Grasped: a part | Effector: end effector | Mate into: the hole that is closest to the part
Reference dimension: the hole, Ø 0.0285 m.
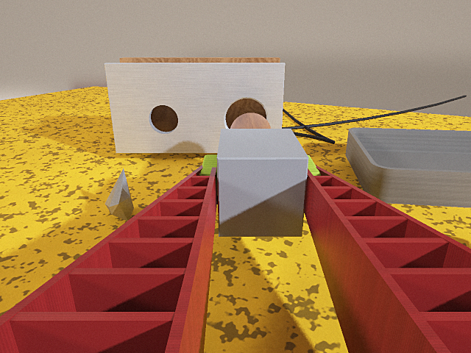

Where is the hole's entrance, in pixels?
(246, 119)
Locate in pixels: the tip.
(250, 132)
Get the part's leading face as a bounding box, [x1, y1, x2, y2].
[233, 115, 267, 149]
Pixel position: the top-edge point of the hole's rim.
(246, 98)
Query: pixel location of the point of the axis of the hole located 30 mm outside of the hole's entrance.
(247, 130)
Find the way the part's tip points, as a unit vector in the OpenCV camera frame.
[0.00, -0.37, 0.93]
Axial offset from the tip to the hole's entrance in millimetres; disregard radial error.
Hard to tell when looking along the axis: roughly 28 to 53 mm. A side view would settle it.
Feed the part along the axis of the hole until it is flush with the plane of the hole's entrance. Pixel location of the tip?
(248, 120)
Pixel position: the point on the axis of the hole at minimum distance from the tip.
(247, 132)
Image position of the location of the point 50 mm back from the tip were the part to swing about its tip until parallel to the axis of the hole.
(254, 160)
